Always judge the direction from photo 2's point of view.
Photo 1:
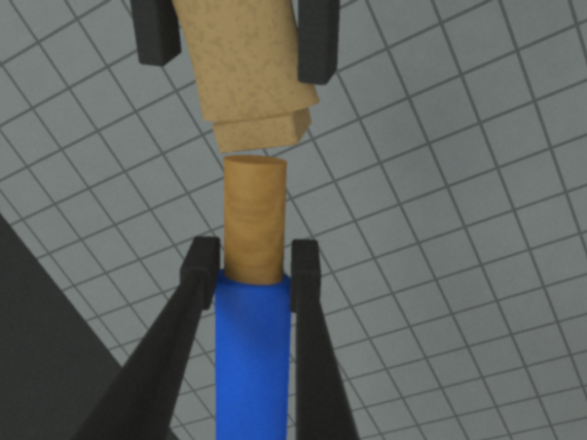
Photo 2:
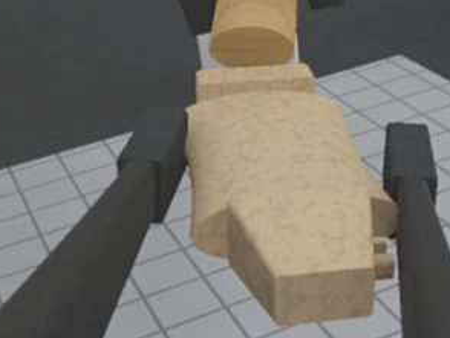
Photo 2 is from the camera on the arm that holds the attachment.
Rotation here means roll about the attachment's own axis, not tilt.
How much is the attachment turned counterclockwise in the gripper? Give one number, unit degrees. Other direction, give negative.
2
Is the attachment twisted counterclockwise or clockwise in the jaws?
counterclockwise
